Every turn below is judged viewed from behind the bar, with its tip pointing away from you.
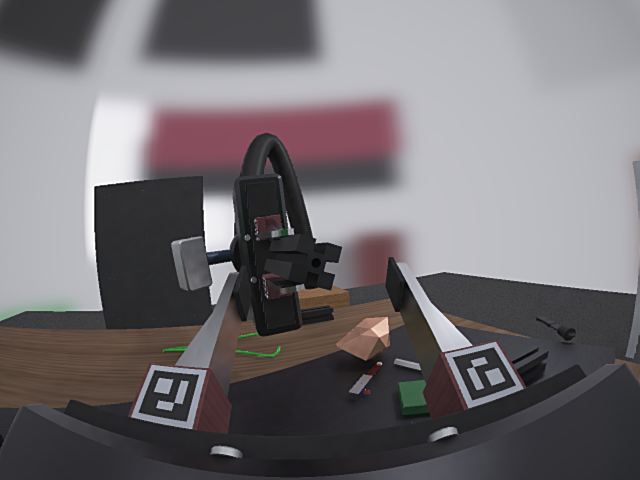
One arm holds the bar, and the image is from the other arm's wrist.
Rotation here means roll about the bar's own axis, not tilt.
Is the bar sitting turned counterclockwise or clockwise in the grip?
Counterclockwise
